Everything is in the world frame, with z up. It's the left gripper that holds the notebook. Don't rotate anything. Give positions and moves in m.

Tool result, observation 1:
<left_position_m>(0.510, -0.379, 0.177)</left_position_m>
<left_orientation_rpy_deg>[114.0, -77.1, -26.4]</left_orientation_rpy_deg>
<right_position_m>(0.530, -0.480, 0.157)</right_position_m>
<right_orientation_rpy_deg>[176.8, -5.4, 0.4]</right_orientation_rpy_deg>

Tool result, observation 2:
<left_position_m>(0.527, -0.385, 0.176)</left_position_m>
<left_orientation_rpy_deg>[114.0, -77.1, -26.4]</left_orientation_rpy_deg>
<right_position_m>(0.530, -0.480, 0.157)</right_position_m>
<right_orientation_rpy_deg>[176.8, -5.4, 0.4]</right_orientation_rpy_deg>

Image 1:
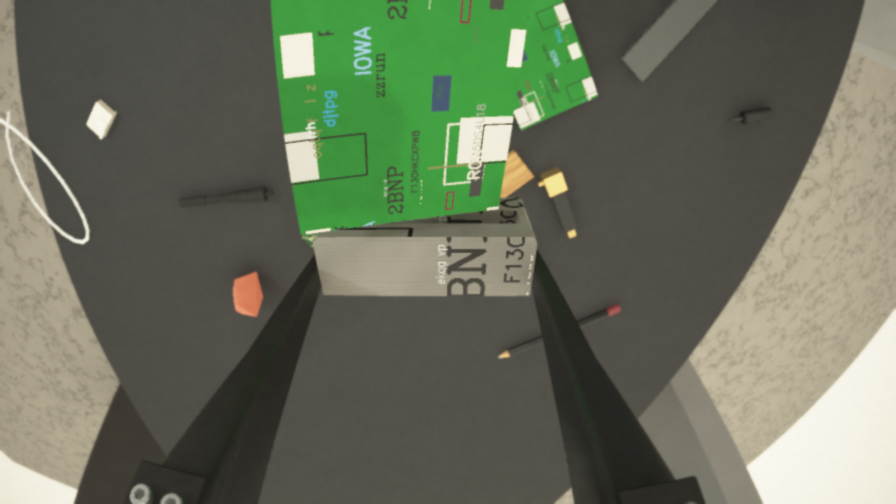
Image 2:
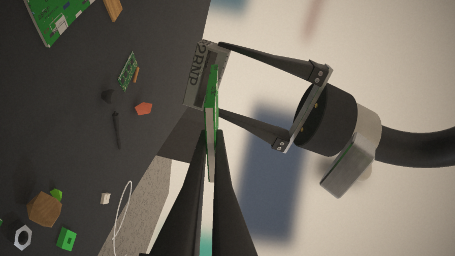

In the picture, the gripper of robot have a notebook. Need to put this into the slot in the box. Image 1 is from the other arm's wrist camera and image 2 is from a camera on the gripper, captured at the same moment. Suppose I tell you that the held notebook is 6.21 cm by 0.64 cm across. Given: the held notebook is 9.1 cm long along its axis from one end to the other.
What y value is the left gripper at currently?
-0.385
